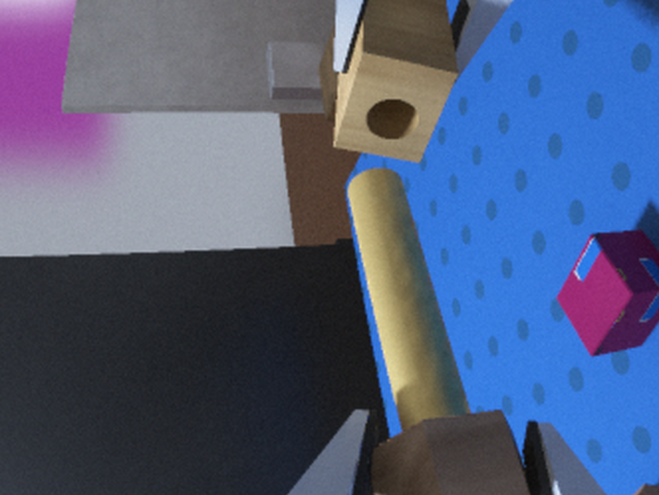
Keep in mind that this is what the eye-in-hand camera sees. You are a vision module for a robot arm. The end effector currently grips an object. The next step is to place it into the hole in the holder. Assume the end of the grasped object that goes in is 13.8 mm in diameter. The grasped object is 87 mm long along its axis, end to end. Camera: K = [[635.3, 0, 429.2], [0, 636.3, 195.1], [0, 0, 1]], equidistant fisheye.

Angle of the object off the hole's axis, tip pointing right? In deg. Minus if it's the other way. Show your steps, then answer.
Tip at [373, 181]
50 mm back along its center line: [419, 359]
If it were straight, that would be at [375, 361]
The difference has a component of 44.0 px right
At about 4.98 px/mm, that's 44.0 / 4.98 = 8.8 mm
Its back end leans asin(8.8 / 50) = 10° that way, so its tip points left
So: -10

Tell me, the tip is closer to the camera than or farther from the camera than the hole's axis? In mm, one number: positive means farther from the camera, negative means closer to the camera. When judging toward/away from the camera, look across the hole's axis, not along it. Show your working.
Tip at [373, 181], hole at [392, 119]
Gap along the axis ≈ 23.1 mm
Pushed straight in, it lands at [373, 121]
Its miss has a component of 1.8 px farther from the camera
Scale that way ≈ 2.78 px/mm
Offset = 1.8 / 2.78 = 0.6 mm
So: +0.6

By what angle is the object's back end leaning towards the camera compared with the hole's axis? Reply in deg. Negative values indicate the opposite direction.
-1
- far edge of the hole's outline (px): [392, 139]
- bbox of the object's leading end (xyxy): [354, 167, 392, 195]
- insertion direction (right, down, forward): [-0.06, -0.73, 0.68]
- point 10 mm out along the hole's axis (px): [393, 144]
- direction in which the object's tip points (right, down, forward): [-0.24, -0.73, 0.64]
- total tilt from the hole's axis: 10°
